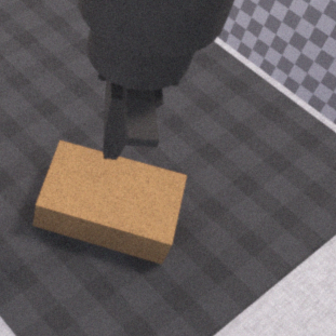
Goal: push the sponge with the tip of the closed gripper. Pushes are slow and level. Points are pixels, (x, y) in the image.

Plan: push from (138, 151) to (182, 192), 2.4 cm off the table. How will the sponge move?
It slides, and turns clockwise by about 15° (seen from above).
